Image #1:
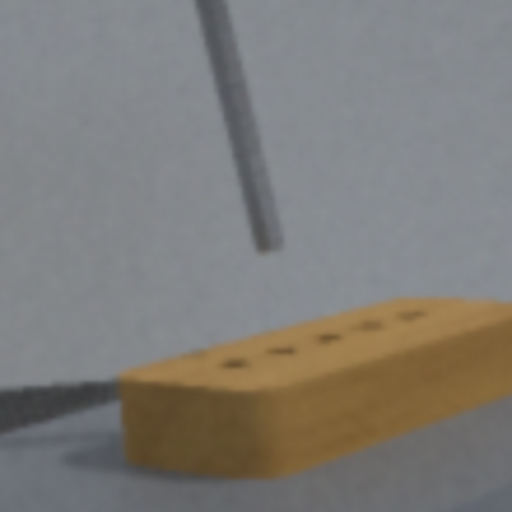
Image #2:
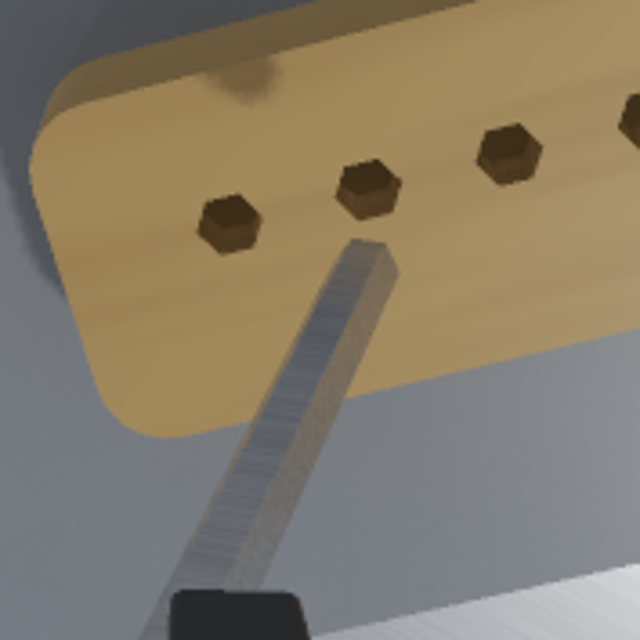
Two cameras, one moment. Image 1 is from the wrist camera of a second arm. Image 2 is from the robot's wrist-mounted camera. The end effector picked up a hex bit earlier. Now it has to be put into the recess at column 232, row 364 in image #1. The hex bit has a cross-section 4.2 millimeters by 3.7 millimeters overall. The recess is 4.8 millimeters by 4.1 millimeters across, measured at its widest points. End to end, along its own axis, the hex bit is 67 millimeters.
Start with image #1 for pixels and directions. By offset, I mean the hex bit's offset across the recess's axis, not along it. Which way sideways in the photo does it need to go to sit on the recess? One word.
left
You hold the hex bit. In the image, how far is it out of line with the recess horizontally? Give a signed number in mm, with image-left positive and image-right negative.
-5.7 mm
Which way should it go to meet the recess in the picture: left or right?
Left
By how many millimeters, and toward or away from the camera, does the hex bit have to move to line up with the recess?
7.1 mm toward the camera.
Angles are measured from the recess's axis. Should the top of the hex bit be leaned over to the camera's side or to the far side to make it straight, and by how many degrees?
To the far side, 11.2 degrees.
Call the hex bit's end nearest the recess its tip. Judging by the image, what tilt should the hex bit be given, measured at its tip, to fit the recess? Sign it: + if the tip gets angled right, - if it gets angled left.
-9.6°
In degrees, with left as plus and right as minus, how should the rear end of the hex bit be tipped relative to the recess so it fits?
-9.6°
